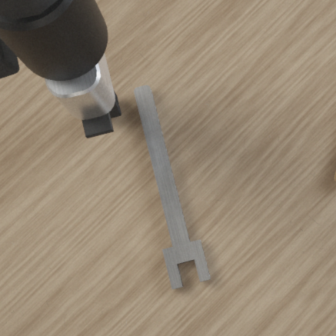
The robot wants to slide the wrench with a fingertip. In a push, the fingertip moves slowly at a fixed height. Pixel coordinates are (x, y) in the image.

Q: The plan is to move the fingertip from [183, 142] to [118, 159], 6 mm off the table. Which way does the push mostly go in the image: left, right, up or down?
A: left

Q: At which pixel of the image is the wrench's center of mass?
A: [168, 192]

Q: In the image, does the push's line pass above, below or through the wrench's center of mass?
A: Above it

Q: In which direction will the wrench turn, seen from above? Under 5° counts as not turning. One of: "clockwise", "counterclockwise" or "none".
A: counterclockwise
